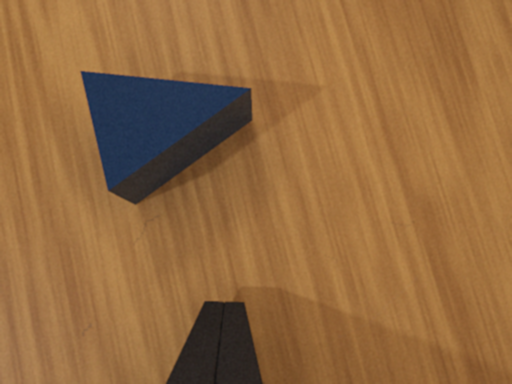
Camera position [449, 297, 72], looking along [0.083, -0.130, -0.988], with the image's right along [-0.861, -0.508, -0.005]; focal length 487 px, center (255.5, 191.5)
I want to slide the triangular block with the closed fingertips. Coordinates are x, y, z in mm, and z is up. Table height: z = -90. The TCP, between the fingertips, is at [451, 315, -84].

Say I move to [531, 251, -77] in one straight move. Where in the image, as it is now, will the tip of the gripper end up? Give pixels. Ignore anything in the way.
[114, 17]

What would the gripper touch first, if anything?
The triangular block
